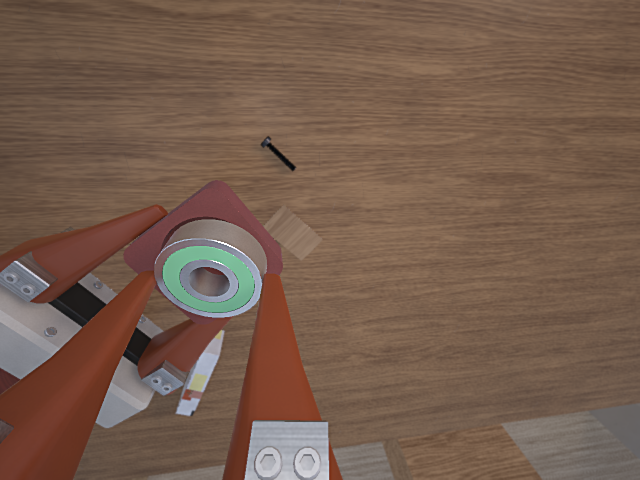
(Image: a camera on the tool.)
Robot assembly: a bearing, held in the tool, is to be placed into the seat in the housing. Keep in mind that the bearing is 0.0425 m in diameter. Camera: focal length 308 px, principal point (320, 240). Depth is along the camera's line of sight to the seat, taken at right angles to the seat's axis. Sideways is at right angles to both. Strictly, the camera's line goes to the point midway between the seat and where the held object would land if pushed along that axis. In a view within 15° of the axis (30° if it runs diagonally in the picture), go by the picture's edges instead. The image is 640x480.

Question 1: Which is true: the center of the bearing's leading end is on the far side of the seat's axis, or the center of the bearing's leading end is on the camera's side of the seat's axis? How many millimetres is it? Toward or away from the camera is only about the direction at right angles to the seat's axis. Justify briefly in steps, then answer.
Leading end at (218, 261), seat at (209, 259)
Gap along the axis ≈ 14.0 mm
Pushed straight in, it lands at (222, 248)
Its miss has a component of 15.0 px towards the camera
Scale that way ≈ 1.89 px/mm
Offset = 15.0 / 1.89 = 7.9 mm
Final answer: 7.9 mm to the camera's side
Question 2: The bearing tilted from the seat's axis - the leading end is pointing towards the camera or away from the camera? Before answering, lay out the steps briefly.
Leading end at (218, 261)
10 mm back along its center line: (211, 276)
If it were straight, that would be at (214, 272)
The difference has a component of 5.5 px away from the camera
At about 2.18 px/mm, that's 5.5 / 2.18 = 2.5 mm
Its back end leans asin(2.5 / 10) = 14° that way, so its leading end points towards the camera
Final answer: towards
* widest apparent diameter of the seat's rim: 95 px
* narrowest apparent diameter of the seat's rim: 81 px
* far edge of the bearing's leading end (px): (206, 292)
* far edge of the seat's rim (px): (196, 296)
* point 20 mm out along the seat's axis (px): (200, 280)
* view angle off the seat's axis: 28°
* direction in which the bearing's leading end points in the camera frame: [-0.01, -0.58, 0.82]
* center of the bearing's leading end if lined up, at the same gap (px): (203, 273)
